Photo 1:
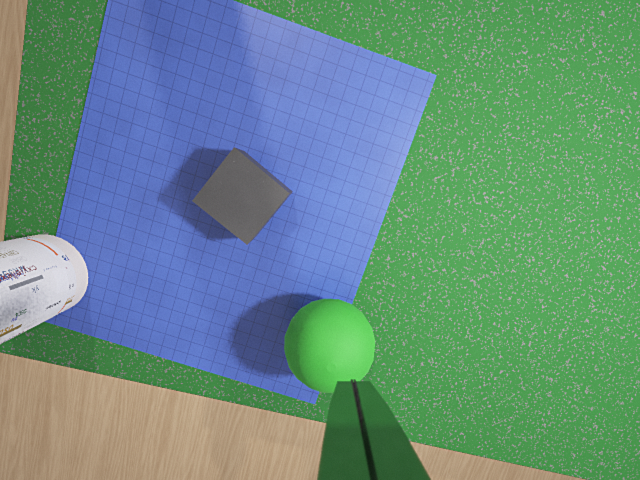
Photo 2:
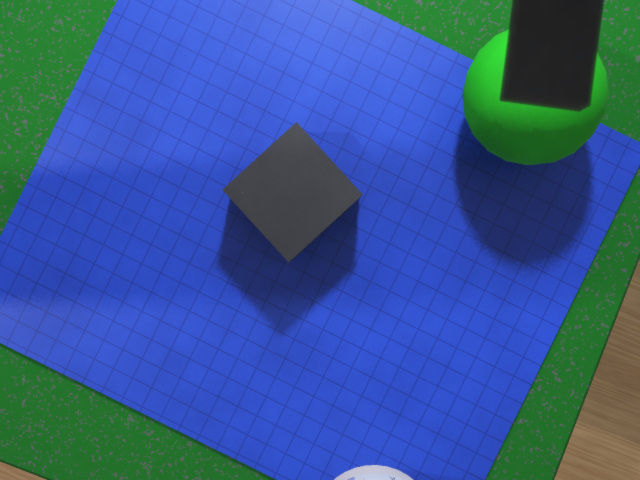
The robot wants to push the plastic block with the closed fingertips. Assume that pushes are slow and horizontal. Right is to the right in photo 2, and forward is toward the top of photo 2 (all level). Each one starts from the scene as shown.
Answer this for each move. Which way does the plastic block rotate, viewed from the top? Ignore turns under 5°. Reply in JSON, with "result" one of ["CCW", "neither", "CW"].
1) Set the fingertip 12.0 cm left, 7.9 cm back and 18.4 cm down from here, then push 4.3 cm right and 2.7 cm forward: {"result": "CW"}
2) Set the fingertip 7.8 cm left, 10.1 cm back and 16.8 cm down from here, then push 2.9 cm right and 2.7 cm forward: {"result": "CCW"}
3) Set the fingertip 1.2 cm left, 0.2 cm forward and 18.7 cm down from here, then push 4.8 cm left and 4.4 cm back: {"result": "CCW"}
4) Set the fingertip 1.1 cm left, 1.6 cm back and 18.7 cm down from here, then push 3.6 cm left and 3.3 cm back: {"result": "neither"}
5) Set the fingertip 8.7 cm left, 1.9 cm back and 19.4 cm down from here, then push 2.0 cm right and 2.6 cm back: {"result": "neither"}
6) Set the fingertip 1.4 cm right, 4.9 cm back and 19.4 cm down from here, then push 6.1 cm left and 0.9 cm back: {"result": "CW"}
